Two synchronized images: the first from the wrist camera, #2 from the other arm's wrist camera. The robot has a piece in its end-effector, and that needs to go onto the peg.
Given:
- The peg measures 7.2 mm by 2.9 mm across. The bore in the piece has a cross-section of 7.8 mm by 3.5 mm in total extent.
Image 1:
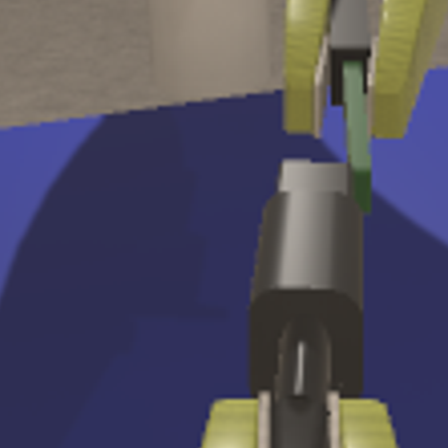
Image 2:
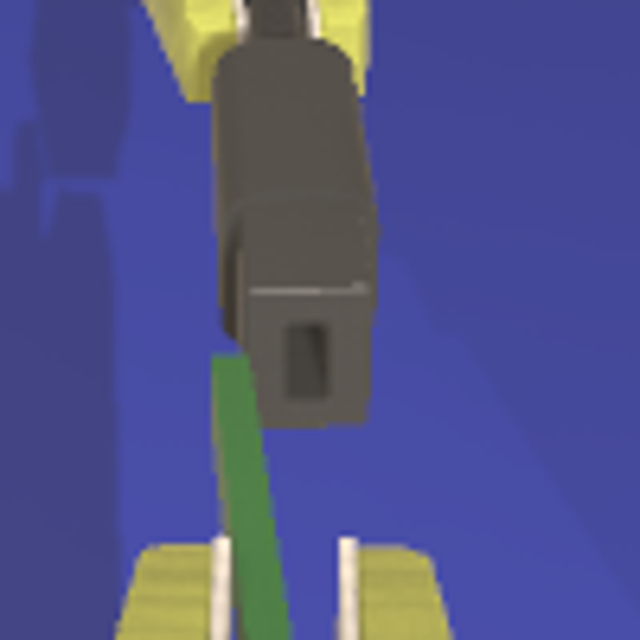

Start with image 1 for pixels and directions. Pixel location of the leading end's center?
(315, 207)
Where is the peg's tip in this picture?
(361, 193)
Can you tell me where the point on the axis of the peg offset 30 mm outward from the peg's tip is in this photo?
(373, 338)
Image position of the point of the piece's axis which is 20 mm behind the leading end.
(309, 290)
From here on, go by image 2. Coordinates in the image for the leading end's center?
(307, 361)
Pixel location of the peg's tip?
(229, 389)
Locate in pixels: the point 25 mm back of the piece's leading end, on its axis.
(288, 166)
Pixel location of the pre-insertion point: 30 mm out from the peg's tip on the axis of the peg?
(200, 176)
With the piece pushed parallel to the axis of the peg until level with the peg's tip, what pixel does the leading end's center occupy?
(312, 386)
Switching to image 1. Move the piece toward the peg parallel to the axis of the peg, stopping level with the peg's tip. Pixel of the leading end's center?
(315, 195)
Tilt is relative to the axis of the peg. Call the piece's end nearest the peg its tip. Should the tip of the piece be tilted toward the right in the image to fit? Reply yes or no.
no
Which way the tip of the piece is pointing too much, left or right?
It points too much to the right.
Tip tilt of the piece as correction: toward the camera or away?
As correction, the tip should be tilted 5° toward the camera.
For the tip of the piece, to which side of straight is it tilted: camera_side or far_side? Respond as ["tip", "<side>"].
["tip", "far_side"]
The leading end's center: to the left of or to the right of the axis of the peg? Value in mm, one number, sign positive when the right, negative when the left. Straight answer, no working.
-6.5
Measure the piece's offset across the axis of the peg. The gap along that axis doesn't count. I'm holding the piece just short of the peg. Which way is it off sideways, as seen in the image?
Left.
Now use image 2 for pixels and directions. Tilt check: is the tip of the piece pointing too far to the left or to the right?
left
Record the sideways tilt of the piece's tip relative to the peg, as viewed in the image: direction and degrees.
Left, 4°
